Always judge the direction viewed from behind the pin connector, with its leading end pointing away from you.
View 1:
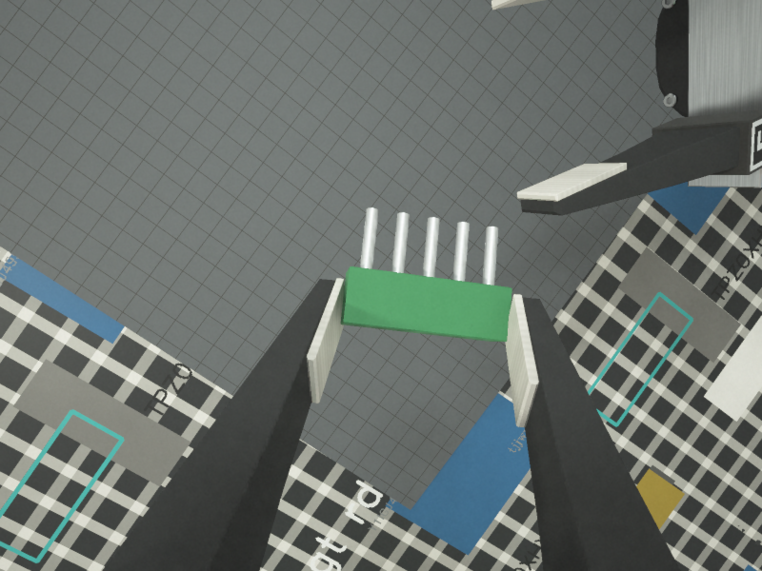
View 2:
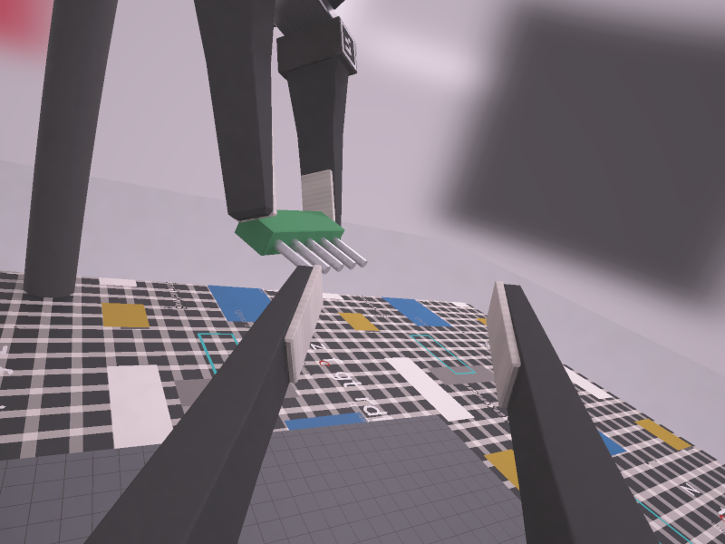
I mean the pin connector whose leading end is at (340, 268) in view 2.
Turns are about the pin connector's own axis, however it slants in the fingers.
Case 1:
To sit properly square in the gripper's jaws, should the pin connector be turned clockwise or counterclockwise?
counterclockwise
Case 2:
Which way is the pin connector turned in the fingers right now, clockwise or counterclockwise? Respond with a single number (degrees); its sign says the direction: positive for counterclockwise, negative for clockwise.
-15
